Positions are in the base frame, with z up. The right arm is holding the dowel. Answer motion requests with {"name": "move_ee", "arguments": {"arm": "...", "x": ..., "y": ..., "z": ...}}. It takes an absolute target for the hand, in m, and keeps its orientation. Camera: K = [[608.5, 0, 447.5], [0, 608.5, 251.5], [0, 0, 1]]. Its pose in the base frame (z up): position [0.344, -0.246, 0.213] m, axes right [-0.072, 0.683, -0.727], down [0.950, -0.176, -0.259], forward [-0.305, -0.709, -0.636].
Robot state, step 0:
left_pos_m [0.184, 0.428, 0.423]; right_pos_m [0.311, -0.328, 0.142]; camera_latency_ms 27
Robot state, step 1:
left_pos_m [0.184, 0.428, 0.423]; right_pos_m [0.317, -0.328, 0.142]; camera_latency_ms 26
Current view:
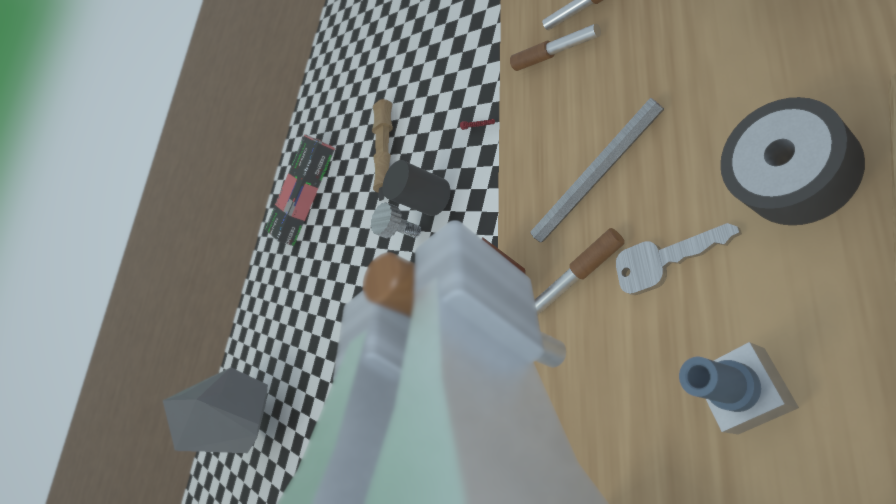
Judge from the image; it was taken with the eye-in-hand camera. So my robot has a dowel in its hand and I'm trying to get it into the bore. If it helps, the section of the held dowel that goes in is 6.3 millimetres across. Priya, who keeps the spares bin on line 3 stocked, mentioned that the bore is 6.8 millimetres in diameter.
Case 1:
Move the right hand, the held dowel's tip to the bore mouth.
{"name": "move_ee", "arguments": {"arm": "right", "x": 0.314, "y": -0.327, "z": 0.076}}
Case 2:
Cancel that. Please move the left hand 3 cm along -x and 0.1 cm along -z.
{"name": "move_ee", "arguments": {"arm": "left", "x": 0.154, "y": 0.428, "z": 0.422}}
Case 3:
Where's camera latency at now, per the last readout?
26 ms
